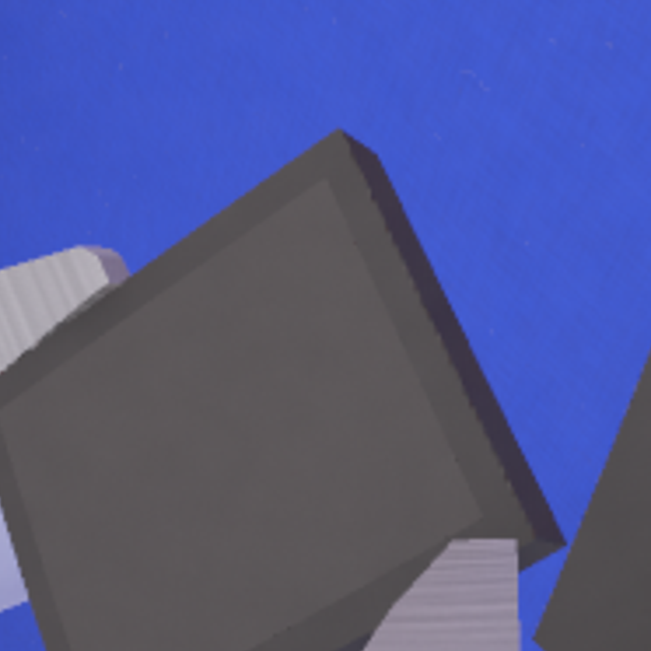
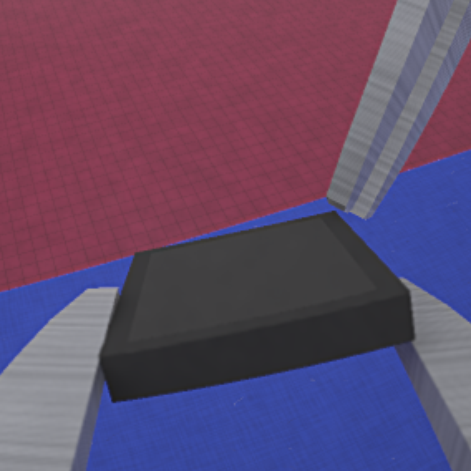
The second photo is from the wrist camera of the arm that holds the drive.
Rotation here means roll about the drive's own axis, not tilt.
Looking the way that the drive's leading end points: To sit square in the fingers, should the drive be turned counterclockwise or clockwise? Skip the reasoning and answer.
Clockwise
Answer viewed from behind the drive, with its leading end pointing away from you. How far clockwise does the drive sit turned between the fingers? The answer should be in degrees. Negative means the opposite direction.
-11
